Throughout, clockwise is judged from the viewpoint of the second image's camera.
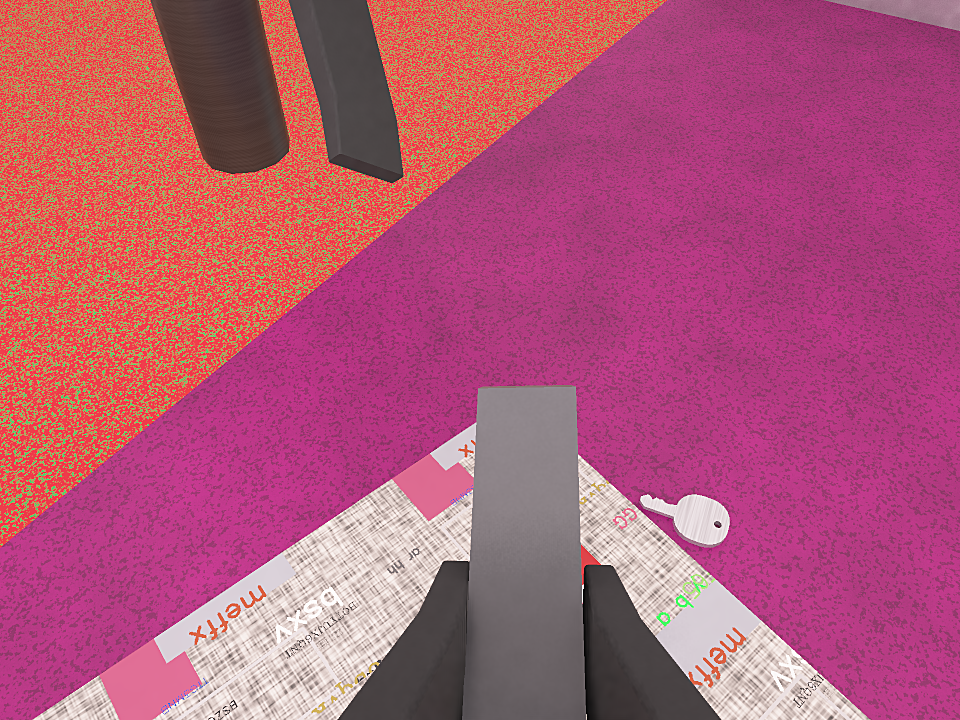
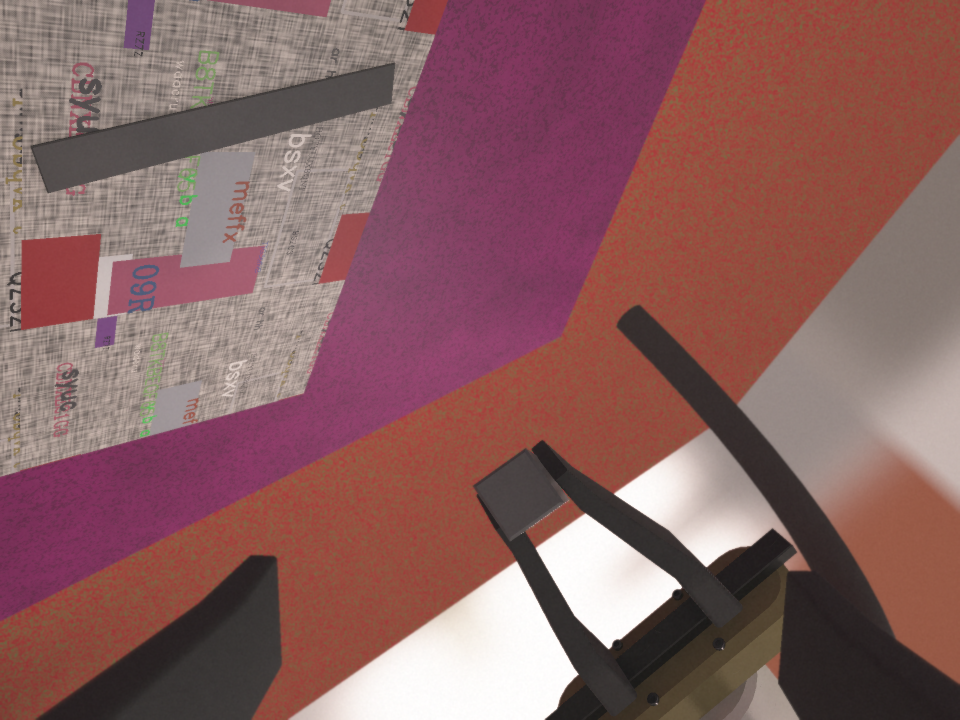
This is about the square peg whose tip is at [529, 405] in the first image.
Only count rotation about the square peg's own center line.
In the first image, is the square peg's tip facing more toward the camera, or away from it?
Away

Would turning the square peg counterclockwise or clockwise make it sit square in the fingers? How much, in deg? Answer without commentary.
4 degrees counterclockwise

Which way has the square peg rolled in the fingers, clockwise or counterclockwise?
Clockwise
